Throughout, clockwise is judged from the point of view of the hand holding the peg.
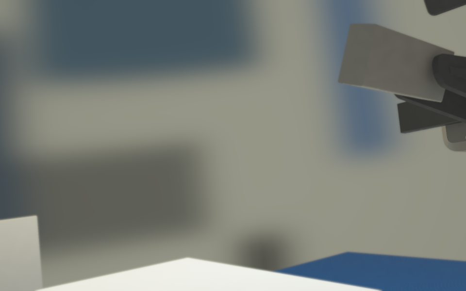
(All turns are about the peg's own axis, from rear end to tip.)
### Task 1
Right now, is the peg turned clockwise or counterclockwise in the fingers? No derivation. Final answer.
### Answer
counterclockwise
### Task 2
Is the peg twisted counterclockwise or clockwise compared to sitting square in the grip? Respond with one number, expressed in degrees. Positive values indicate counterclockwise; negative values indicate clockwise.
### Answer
23
